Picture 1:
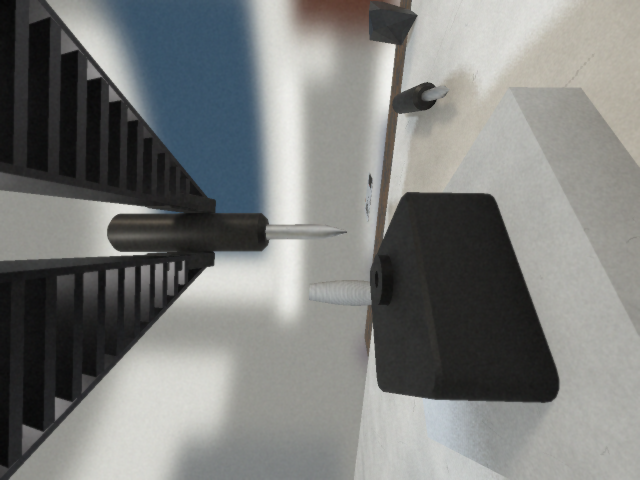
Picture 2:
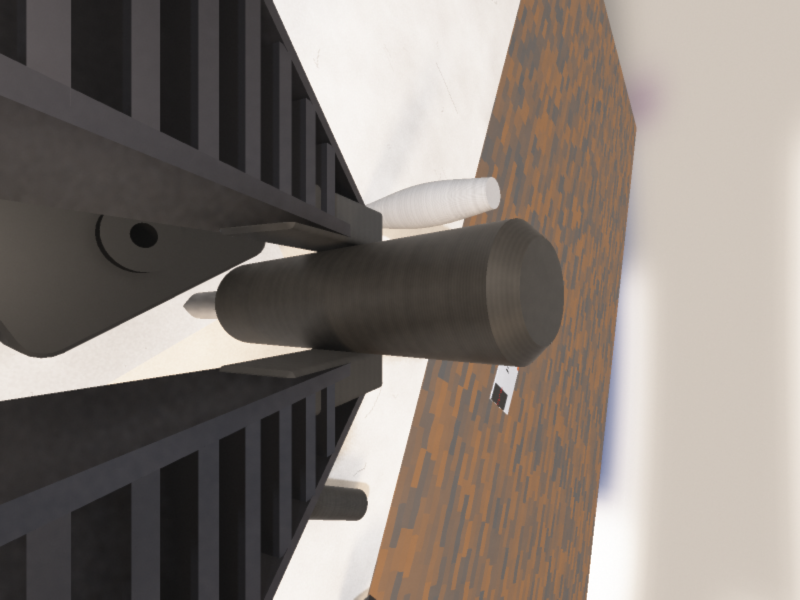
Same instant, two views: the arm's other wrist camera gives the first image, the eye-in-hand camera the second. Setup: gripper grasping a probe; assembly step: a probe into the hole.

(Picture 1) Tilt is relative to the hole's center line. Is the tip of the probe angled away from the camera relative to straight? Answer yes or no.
yes
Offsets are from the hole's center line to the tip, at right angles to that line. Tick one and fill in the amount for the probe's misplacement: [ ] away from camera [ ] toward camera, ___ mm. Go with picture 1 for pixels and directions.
Away from camera, 4 mm
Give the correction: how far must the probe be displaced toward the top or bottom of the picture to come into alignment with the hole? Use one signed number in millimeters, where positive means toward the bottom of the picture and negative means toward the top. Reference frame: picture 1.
+17 mm
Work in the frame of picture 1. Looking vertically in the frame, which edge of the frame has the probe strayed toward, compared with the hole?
The top edge
